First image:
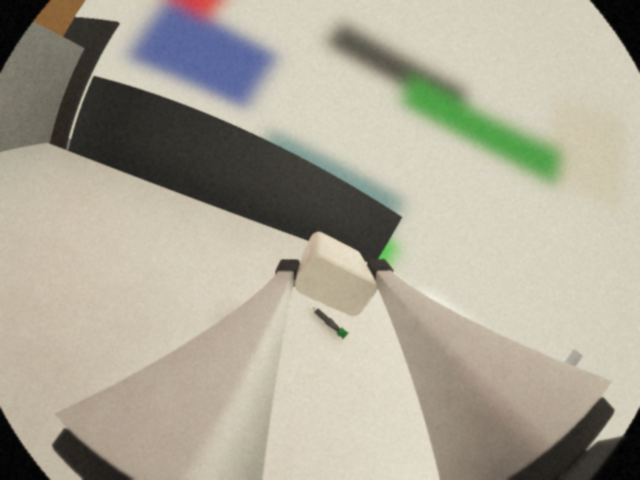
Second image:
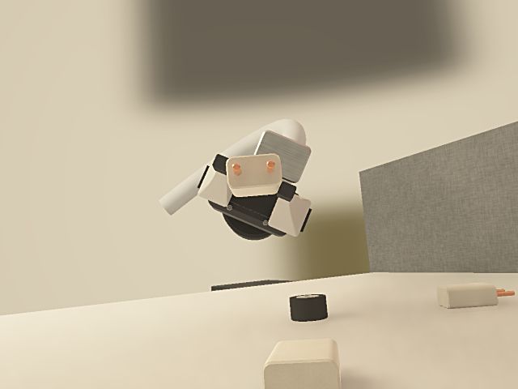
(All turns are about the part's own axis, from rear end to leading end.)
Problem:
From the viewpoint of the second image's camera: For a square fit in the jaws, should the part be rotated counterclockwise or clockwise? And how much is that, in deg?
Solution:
28 degrees clockwise
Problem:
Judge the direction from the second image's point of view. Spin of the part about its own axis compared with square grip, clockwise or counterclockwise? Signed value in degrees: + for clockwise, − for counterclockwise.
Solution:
-28
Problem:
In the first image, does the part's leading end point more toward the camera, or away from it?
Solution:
away
